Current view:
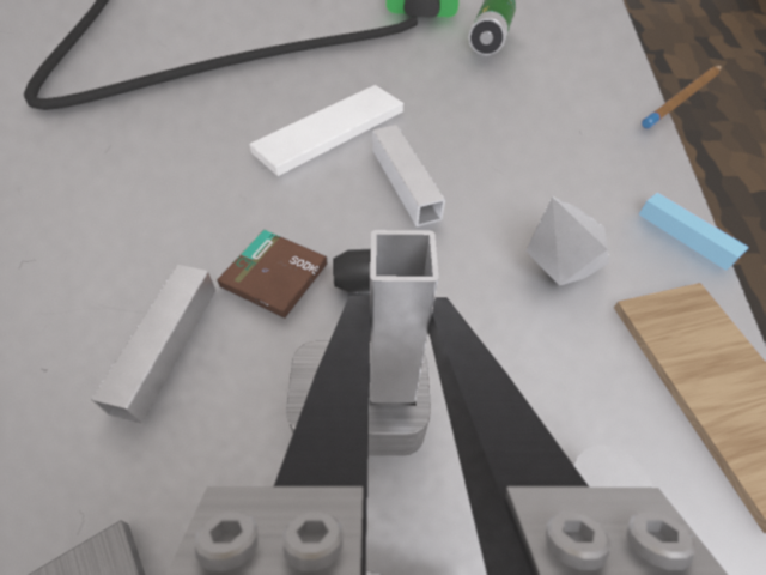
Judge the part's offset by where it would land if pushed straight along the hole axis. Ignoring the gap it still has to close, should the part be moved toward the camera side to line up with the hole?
No
